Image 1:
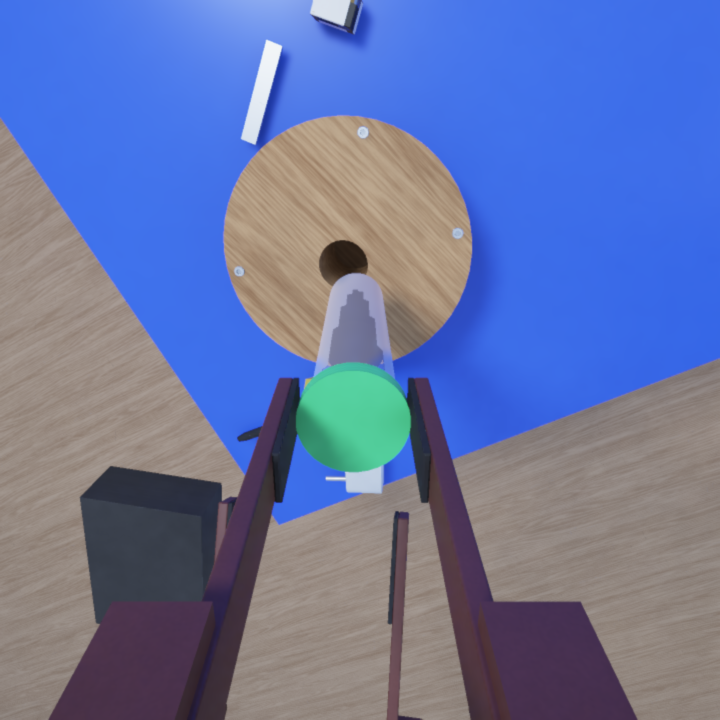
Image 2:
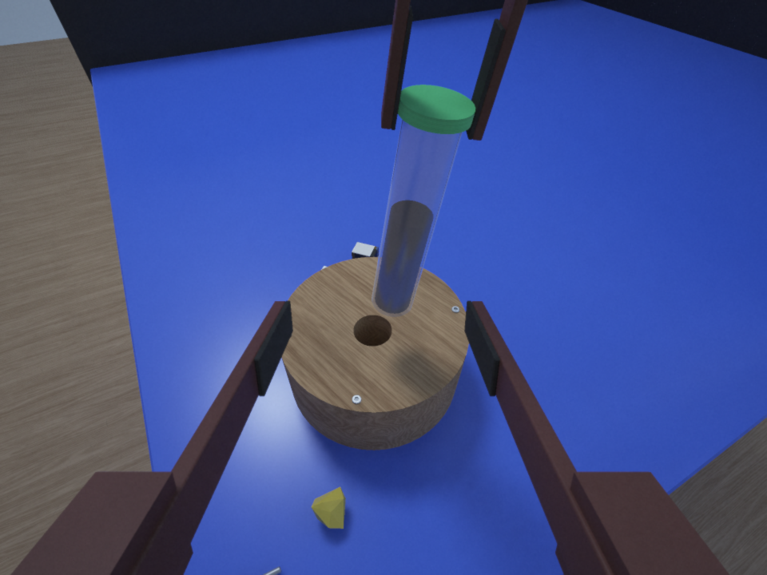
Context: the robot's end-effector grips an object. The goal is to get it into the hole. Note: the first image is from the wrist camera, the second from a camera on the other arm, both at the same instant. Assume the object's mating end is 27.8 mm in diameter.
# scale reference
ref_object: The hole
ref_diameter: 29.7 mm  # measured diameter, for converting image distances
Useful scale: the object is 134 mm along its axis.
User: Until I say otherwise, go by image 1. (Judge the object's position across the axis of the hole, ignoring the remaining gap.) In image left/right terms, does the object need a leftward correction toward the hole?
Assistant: Yes

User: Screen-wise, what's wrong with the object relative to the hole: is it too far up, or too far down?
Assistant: It's too far down on the screen.

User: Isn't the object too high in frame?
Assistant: No

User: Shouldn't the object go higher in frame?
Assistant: Yes

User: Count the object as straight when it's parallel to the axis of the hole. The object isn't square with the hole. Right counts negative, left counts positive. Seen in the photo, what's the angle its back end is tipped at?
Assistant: -7°

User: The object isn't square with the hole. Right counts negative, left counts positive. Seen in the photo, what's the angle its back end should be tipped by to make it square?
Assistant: 7°

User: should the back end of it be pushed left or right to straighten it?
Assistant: left
